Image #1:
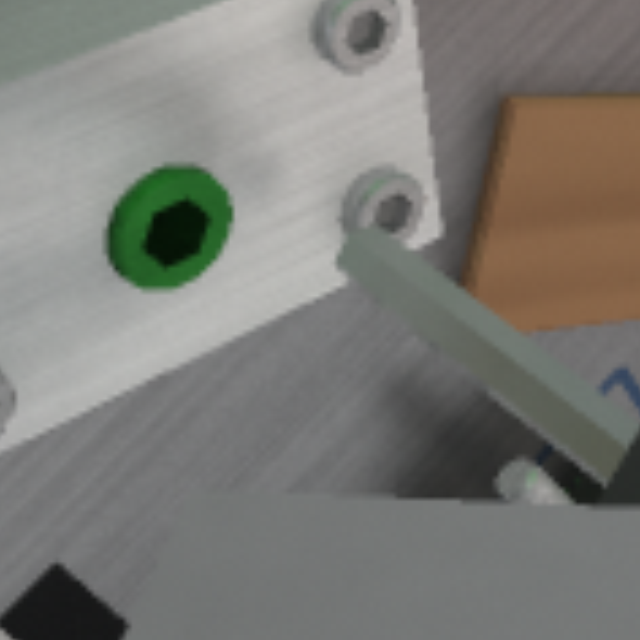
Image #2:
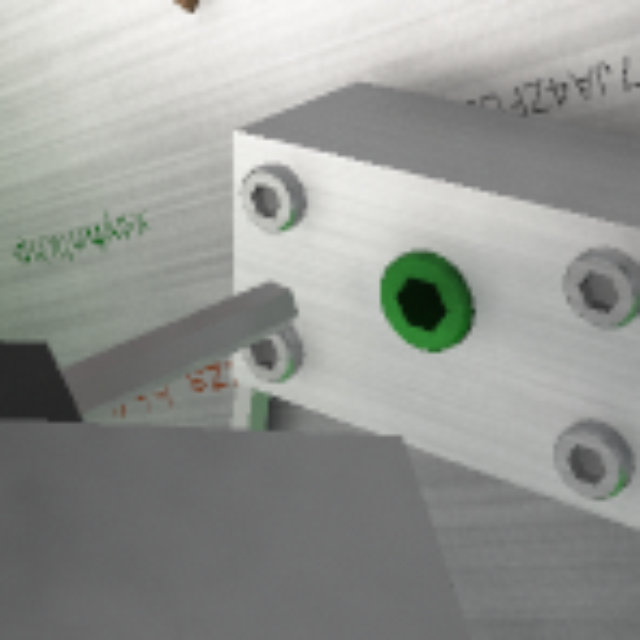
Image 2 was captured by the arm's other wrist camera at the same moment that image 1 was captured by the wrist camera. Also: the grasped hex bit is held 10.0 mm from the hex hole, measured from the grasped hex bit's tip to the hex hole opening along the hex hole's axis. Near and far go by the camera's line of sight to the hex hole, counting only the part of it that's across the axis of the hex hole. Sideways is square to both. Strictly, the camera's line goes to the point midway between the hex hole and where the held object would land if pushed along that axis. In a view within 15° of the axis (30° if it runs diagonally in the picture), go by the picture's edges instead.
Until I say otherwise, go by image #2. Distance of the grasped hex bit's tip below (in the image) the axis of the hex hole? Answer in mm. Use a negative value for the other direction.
-6.1
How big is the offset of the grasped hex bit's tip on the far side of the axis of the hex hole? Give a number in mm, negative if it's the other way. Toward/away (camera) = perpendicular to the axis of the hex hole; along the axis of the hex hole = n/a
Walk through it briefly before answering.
Image #2: tip at [279, 304], hex hole at [420, 304]
Image #1: tip at [359, 251], hex hole at [176, 233]
Let g be the gap along the axis, d the offset away from image #2's camera, and s the offset downward in image #2
s ≈ -6.1 mm
In image #2 it looks 10.7 mm out along the axis: 0.61 g + 0.79 d + 0.03 s = 10.7
In image #1 it looks -6.6 mm across the axis (down is positive): -1.0 d + 0.1 s = -6.6
Solving: g = 10.1 mm, d = 6.0 mm
Final answer: 6.0
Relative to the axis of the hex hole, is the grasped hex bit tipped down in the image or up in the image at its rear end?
up
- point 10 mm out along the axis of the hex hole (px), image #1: [252, 290]
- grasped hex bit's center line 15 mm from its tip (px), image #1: [489, 351]
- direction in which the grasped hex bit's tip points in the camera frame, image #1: [-0.69, -0.39, 0.61]
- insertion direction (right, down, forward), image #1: [-0.69, -0.34, 0.64]
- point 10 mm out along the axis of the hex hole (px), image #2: [359, 340]
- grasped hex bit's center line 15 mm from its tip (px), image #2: [174, 350]
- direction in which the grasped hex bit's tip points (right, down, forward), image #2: [0.69, -0.16, 0.71]
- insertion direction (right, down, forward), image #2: [0.69, -0.22, 0.69]
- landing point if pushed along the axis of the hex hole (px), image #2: [342, 270]
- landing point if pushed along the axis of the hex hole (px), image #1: [282, 197]
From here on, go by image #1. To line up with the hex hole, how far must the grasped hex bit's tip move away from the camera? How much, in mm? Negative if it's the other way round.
-5.7
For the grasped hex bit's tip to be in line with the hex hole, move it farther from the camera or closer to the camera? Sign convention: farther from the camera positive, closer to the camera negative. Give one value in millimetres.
-5.7
